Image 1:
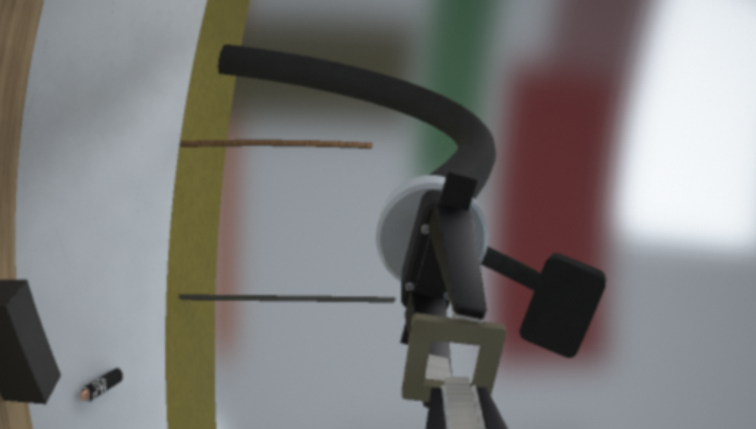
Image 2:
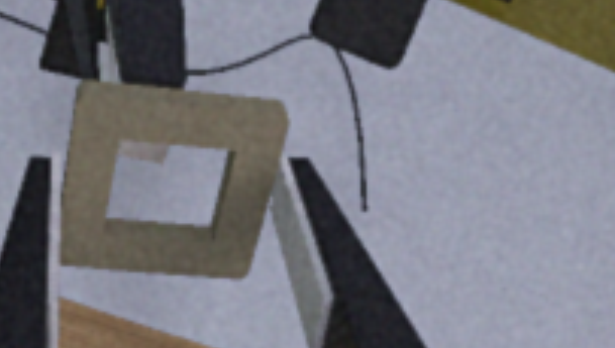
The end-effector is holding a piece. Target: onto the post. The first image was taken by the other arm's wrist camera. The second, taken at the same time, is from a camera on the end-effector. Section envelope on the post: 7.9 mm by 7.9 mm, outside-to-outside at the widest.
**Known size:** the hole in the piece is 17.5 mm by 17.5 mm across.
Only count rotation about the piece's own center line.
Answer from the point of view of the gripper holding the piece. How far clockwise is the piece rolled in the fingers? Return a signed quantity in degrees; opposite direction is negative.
6
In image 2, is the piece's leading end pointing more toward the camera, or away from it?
away
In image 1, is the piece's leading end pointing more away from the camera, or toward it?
toward
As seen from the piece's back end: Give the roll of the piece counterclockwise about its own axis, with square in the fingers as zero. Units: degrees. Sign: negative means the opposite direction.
-6
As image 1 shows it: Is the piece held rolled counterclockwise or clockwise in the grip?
counterclockwise
